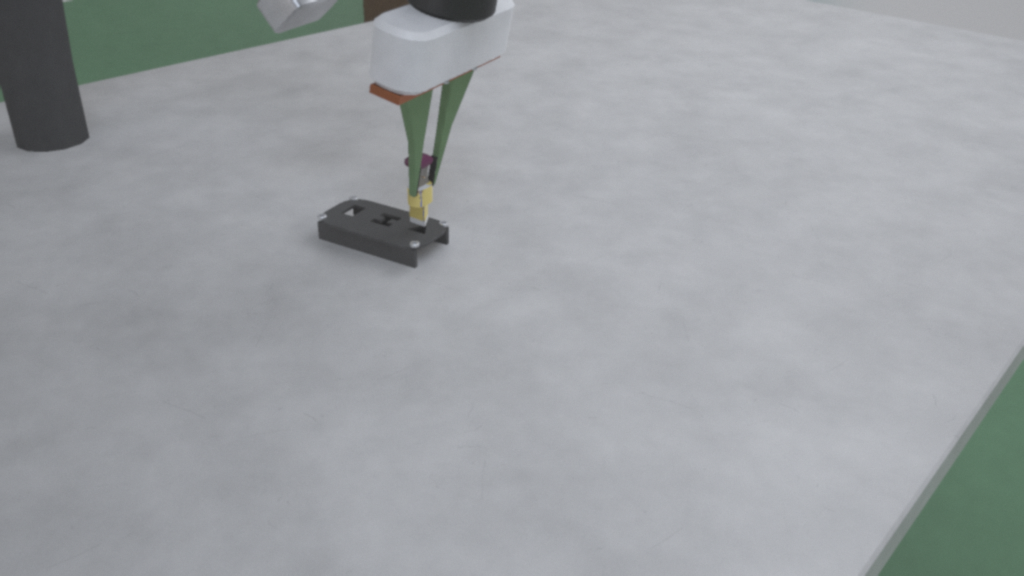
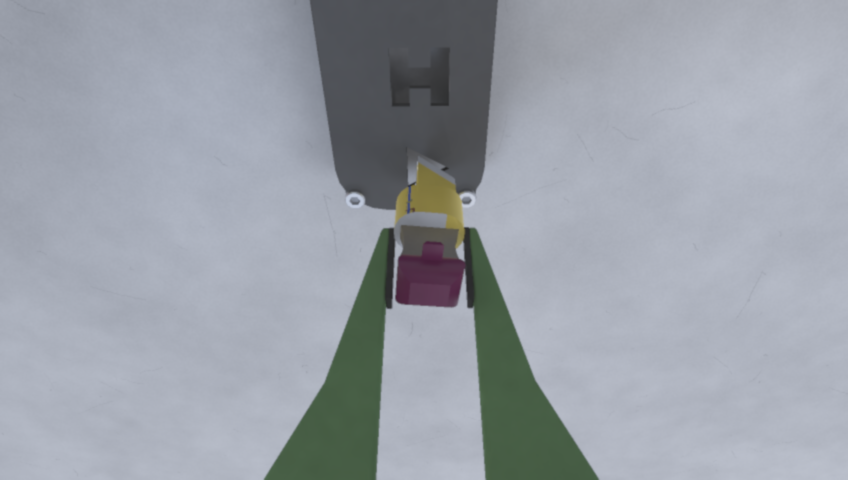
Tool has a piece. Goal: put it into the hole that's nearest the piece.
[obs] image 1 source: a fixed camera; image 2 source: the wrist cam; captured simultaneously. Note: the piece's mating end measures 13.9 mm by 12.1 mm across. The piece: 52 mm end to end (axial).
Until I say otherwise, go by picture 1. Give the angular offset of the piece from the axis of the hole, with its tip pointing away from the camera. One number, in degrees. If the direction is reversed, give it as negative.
0
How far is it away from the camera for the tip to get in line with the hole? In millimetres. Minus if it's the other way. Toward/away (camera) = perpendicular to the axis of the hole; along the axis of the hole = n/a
-2.1
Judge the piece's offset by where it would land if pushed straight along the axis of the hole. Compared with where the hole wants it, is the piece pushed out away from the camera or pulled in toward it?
Pushed out
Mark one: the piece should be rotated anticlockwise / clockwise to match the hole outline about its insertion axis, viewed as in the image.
anticlockwise
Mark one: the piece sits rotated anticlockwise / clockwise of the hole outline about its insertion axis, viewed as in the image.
clockwise
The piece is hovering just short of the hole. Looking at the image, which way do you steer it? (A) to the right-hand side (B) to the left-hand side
B
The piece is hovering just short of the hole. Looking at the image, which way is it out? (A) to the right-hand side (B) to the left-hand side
A
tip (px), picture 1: [421, 222]
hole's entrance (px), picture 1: [419, 229]
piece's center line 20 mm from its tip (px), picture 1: [420, 196]
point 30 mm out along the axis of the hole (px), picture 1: [418, 190]
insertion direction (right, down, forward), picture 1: [-0.03, 0.85, 0.52]
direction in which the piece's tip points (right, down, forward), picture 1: [-0.02, 0.85, 0.52]
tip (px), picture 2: [429, 175]
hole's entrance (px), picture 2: [421, 168]
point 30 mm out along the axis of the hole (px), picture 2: [420, 226]
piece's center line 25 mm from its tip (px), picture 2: [429, 224]
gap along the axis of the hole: 4.4 mm
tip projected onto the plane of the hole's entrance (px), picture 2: [429, 168]
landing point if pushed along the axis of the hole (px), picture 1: [421, 227]
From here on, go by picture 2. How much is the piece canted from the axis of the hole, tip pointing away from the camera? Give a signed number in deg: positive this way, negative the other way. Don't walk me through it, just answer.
0
